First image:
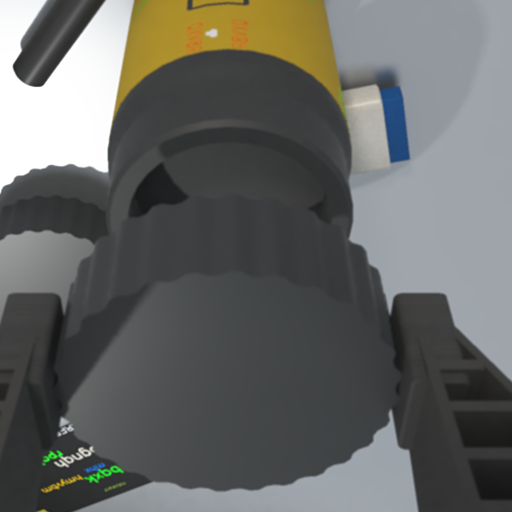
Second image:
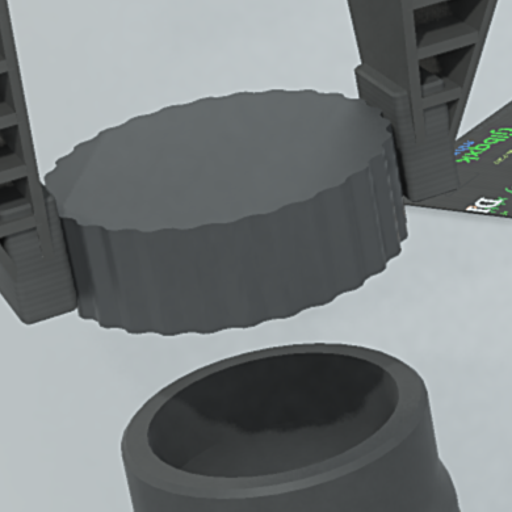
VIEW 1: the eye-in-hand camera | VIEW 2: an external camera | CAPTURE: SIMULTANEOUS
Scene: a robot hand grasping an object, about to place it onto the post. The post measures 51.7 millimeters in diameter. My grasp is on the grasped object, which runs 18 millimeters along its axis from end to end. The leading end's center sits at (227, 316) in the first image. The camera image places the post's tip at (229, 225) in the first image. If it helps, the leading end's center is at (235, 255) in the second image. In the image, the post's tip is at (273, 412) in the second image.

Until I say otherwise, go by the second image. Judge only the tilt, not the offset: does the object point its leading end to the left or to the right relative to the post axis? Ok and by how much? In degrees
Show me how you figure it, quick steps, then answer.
Leading end at (235, 255)
10 mm back along its center line: (224, 199)
If it were straight, that would be at (224, 199)
The difference has a component of 0.0 px to the right
At about 6.2 px/mm, that's 0.0 / 6.2 = 0.0 mm
Its rear end leans asin(0.0 / 10) = 0° that way
=> 0°
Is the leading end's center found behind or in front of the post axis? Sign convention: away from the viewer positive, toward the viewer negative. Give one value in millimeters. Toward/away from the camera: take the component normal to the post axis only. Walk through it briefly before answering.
The second image: leading end at (235, 255), post at (273, 412)
The first image: leading end at (227, 316), post at (229, 225)
Let g be the gap along the axis, d the offset away from the second image's camera, and s the offset to the right in the second image
s ≈ -1.2 mm
In the second image it looks 26.1 mm out along the axis: 0.89 g + 0.45 d = 26.1
In the first image it looks 16.5 mm out along the axis: 0.66 g - 0.73 d + 0.2 s = 16.5
Solving: g = 28.1 mm, d = 2.5 mm
=> 2.5
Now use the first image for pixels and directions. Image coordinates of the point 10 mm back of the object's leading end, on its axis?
(227, 359)
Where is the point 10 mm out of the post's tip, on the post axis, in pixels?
(229, 258)
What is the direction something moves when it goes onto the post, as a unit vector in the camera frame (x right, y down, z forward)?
[0.00, -0.64, 0.77]
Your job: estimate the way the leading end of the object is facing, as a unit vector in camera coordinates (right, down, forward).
[0.00, -0.64, 0.77]
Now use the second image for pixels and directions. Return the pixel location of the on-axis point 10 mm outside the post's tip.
(262, 358)
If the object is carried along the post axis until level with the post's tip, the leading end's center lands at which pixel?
(264, 407)
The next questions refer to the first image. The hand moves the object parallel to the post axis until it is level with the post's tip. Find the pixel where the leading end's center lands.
(227, 216)
